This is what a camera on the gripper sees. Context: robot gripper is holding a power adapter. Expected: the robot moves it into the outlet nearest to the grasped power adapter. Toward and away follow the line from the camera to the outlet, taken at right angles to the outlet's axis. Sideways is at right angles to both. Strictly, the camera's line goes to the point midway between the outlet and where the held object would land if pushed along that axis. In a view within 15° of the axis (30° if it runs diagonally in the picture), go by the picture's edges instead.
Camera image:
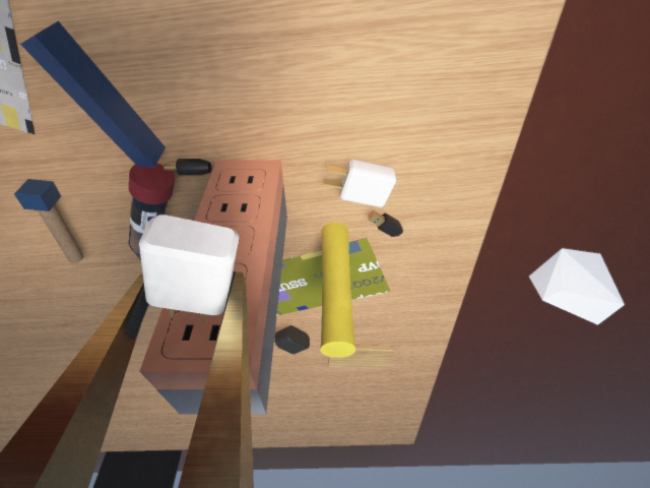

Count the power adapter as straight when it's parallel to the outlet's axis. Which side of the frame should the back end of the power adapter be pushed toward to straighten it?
Left
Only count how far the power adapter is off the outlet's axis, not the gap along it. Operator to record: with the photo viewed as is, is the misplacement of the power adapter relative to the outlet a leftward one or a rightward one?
Leftward
